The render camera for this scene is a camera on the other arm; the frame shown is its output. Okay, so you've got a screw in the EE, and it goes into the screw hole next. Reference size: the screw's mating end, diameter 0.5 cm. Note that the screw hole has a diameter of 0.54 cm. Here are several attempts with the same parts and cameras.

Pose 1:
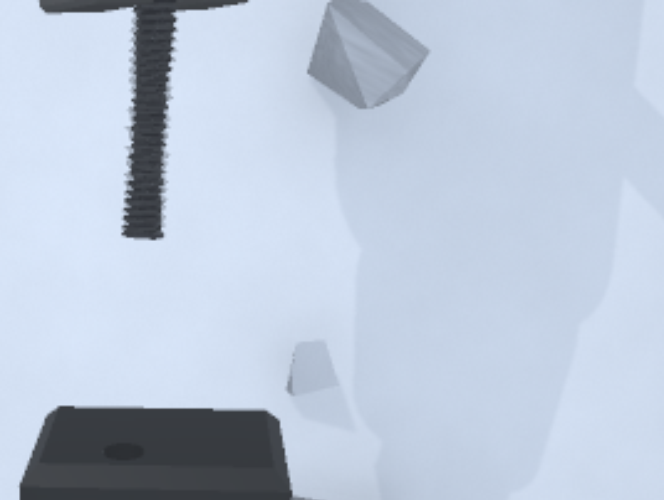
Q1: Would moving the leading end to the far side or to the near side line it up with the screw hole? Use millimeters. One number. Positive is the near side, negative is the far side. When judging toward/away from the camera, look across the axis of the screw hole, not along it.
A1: +2
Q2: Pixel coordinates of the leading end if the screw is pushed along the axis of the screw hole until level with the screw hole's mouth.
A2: [143, 446]

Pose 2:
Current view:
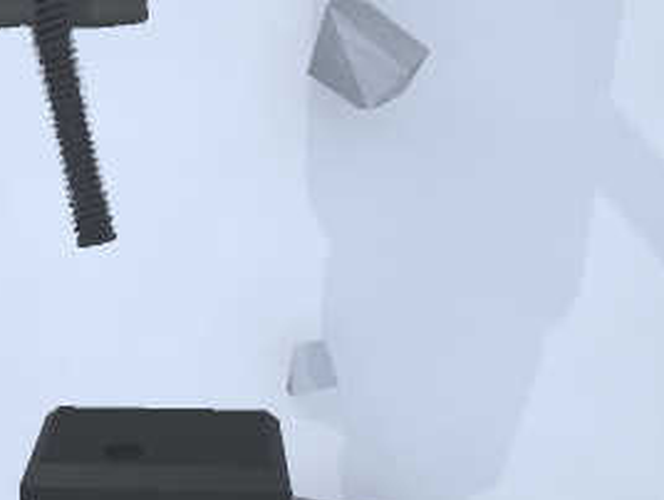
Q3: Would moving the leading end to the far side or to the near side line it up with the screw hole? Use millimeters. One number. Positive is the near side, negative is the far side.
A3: +5
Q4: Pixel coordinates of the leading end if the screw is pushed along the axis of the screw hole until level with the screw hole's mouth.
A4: [102, 436]

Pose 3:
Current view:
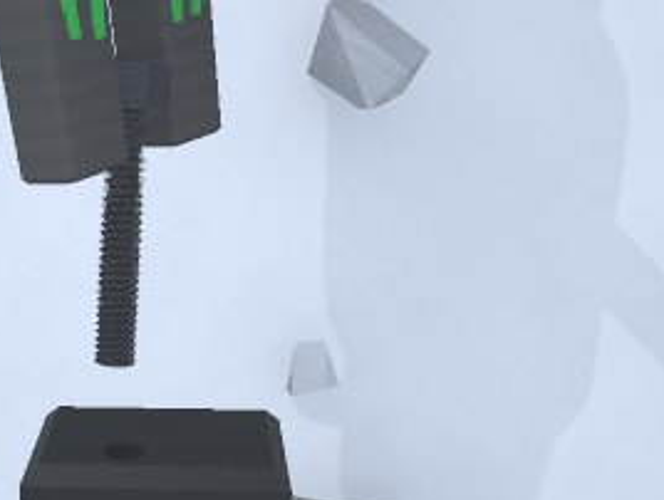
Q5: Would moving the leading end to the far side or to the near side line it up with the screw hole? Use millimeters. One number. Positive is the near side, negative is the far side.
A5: +1
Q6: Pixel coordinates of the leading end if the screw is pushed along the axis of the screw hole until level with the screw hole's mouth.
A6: [116, 449]

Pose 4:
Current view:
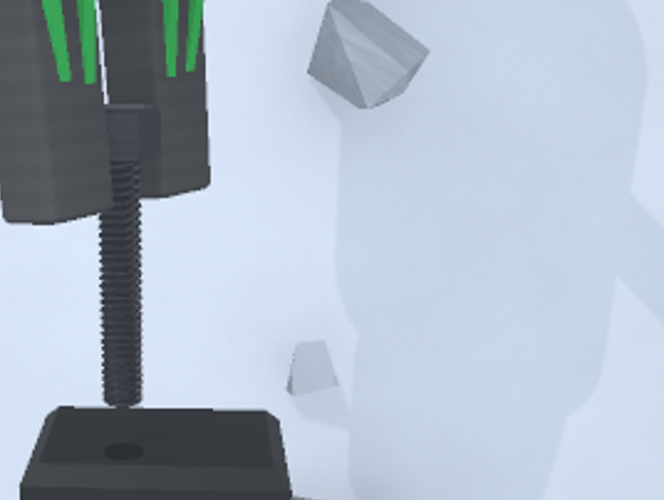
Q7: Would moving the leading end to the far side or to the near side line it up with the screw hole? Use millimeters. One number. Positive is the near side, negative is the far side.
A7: 0
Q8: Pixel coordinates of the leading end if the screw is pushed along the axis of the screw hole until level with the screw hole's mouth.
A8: [123, 451]

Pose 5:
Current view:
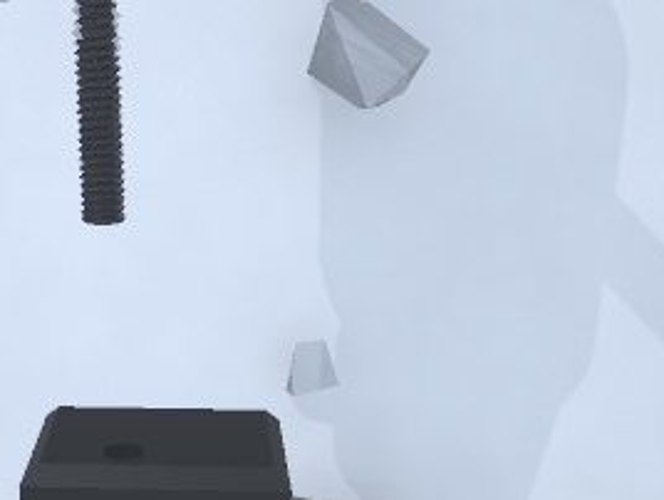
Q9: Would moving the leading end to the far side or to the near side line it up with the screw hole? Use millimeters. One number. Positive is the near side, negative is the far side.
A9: +1
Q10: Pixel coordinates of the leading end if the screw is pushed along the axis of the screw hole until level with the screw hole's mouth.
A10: [109, 447]

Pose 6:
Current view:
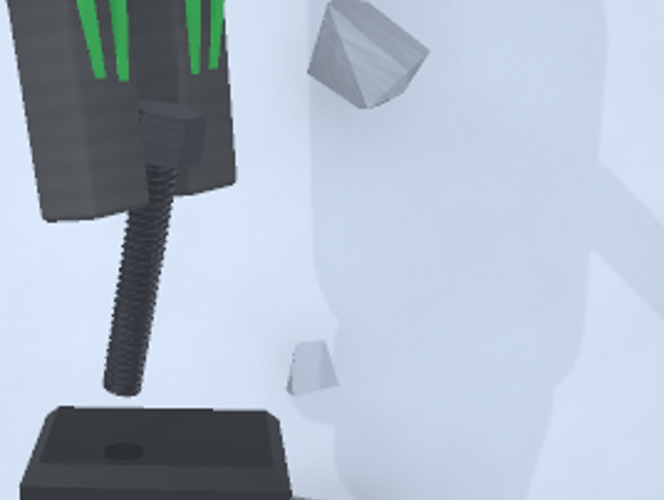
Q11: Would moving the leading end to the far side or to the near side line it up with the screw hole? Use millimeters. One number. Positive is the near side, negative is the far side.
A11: +3
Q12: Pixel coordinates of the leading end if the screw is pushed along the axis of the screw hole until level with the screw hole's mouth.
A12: [122, 441]

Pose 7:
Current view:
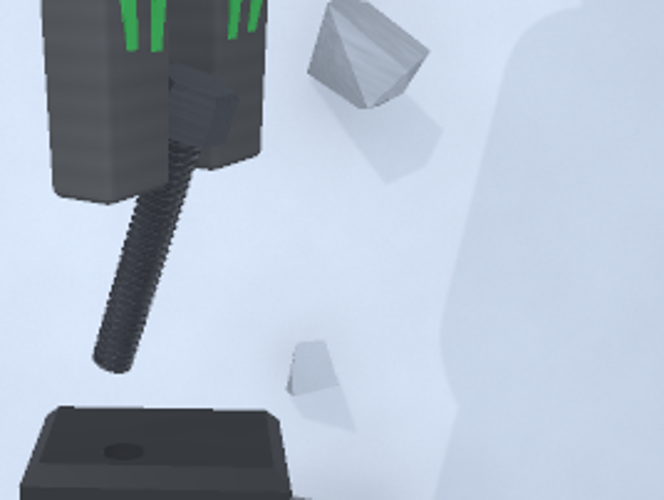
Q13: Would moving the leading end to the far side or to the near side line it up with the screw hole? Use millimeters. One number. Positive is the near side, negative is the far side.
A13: -1
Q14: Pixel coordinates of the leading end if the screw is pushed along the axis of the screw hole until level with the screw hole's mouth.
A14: [113, 453]

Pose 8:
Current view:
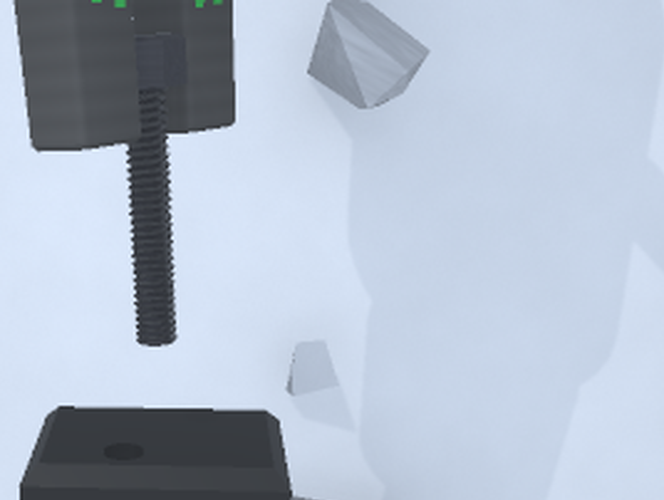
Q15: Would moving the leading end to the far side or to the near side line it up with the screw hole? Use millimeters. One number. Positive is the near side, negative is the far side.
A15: +3
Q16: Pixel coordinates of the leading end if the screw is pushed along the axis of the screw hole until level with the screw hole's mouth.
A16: [156, 441]
